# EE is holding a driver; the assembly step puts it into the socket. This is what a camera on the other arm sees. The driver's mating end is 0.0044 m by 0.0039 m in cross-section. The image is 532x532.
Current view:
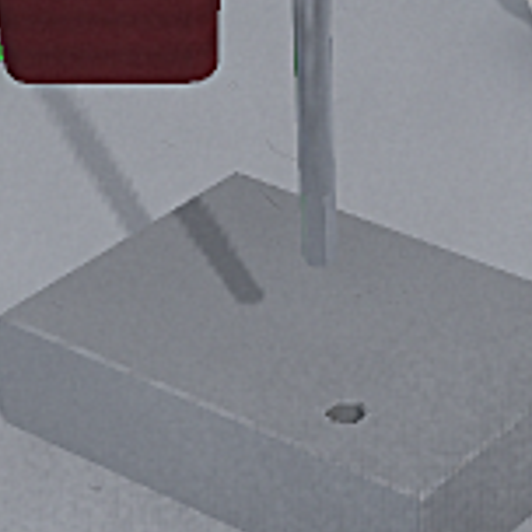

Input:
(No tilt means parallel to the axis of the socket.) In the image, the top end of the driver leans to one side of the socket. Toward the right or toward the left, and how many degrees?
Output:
Toward the left, 2°

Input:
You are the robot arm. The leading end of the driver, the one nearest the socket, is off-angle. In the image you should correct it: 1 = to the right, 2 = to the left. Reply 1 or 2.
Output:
2

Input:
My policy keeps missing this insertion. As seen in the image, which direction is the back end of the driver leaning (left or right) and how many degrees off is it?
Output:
Left, 2 degrees

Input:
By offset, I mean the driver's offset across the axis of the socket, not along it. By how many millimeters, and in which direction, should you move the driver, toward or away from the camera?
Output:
1.5 mm toward the camera

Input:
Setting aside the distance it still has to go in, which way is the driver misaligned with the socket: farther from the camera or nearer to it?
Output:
Farther

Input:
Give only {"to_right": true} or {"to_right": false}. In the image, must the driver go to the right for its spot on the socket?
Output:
{"to_right": true}
